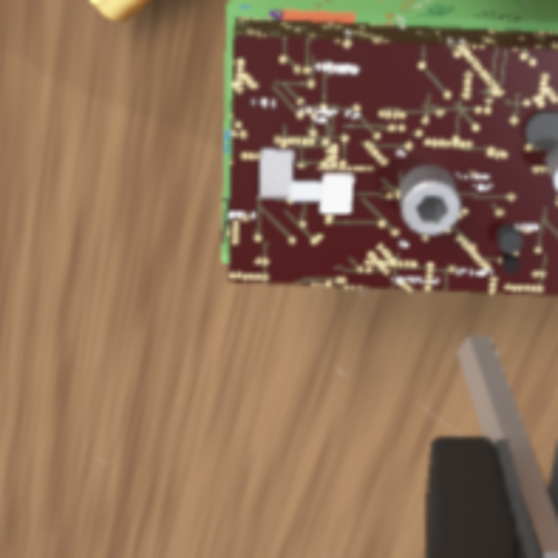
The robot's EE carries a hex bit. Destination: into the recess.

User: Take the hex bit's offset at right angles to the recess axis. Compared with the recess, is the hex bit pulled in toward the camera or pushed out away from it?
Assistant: Pulled in
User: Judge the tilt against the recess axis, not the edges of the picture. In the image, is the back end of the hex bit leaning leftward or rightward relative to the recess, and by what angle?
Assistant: Rightward, 2°
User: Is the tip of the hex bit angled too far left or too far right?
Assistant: Too far left
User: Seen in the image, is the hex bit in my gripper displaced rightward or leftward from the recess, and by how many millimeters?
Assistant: Rightward, 1 mm
